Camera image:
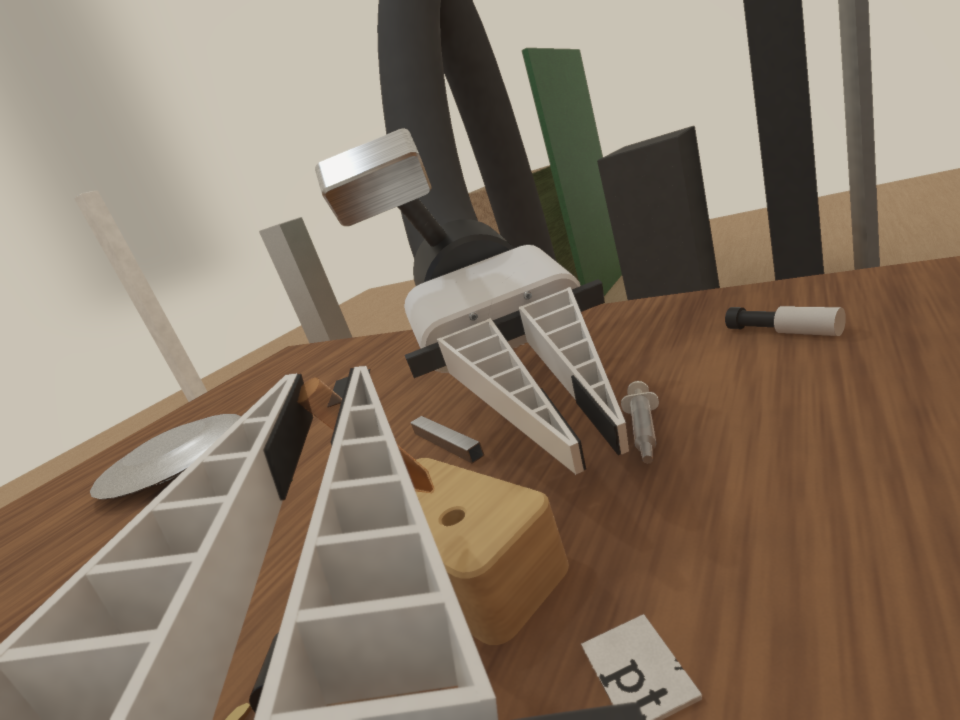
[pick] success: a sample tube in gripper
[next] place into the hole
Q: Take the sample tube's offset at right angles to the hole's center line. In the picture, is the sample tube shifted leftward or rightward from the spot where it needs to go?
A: It's shifted leftward.
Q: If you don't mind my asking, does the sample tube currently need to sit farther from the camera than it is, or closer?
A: farther
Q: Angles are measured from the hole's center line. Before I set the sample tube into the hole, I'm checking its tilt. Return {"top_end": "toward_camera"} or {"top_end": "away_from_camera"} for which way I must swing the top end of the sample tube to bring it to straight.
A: {"top_end": "away_from_camera"}
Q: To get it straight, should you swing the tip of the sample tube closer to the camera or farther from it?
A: closer
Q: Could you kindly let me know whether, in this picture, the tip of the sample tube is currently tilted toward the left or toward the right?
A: The tip is tilted toward the right.
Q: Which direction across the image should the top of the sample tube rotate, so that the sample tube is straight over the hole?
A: Right
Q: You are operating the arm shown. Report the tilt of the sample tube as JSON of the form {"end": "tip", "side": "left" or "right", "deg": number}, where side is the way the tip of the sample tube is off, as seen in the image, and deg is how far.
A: {"end": "tip", "side": "right", "deg": 20.9}
